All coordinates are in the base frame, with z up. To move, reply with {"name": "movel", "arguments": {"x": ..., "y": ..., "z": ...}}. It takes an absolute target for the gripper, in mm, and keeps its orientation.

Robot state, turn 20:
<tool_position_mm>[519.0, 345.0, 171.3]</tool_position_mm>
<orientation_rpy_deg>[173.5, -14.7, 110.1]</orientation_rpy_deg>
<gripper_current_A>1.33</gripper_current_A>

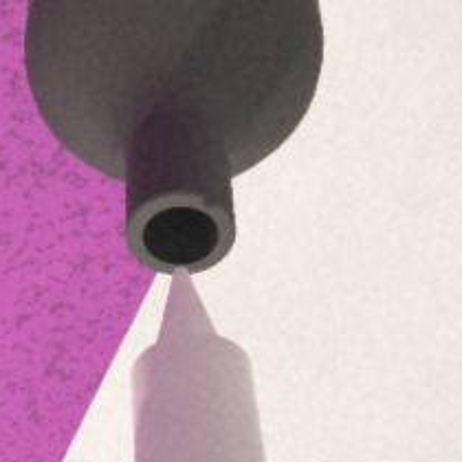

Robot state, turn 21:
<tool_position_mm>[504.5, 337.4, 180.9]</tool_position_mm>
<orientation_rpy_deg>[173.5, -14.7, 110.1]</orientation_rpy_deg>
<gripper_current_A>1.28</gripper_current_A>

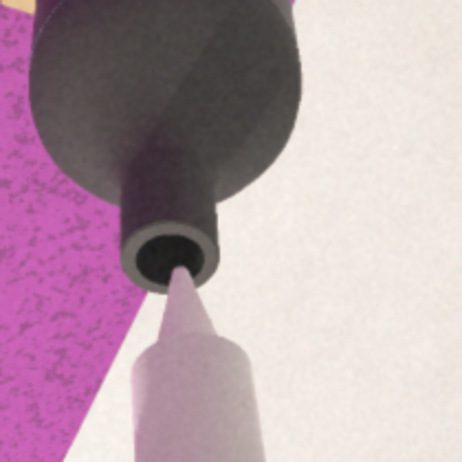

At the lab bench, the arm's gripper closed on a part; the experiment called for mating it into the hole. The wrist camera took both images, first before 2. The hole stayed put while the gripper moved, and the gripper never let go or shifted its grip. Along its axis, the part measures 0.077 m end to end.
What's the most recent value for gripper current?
1.28 A
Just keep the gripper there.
{"name": "movel", "arguments": {"x": 504.5, "y": 337.4, "z": 180.9}}
